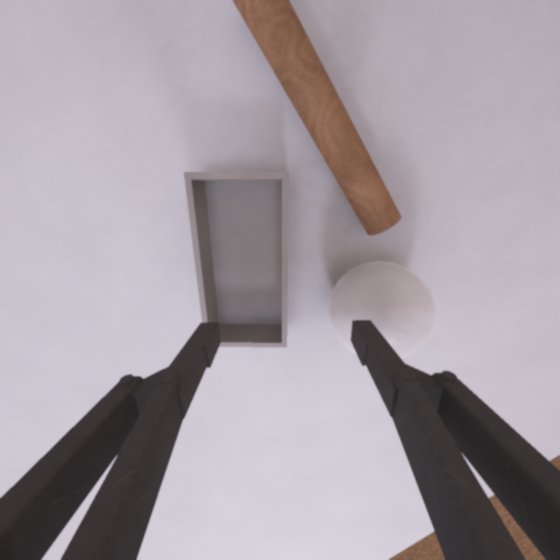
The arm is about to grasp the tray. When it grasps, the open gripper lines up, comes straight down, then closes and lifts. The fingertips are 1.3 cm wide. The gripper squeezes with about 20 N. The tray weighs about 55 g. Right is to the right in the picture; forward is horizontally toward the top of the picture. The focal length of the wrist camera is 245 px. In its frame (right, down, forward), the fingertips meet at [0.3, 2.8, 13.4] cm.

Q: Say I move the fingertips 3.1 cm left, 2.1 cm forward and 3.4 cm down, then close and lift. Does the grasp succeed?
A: No.

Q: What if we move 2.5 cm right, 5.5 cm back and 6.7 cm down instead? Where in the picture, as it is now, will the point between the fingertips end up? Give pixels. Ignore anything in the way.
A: [312, 345]

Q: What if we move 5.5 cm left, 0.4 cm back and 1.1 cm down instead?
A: [192, 327]

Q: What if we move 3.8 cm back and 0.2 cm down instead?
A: [284, 384]

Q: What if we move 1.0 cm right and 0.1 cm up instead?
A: [303, 332]
